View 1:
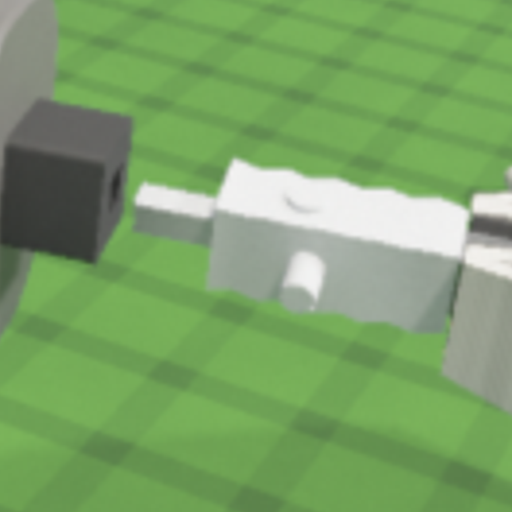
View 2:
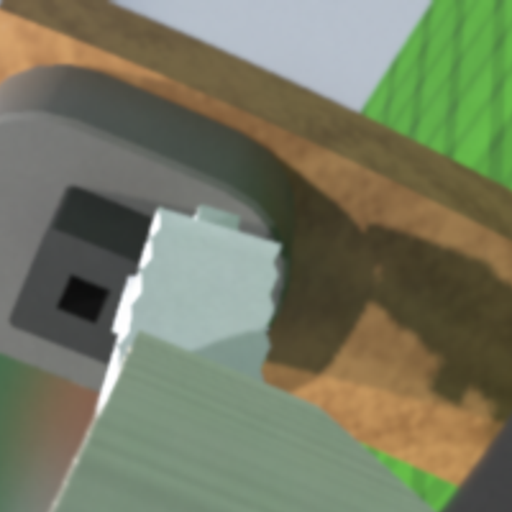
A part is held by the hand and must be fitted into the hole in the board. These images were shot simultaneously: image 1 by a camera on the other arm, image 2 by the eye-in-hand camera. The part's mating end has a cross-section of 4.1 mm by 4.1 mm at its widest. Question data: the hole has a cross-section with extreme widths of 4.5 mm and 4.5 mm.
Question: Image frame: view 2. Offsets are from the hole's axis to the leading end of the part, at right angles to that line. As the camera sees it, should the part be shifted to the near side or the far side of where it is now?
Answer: the far side
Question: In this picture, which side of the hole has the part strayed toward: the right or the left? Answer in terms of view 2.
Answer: It has strayed toward the right.
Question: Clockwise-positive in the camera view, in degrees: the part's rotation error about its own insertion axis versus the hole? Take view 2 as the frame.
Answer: -8°
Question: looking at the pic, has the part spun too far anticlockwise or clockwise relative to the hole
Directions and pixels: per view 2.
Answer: anticlockwise
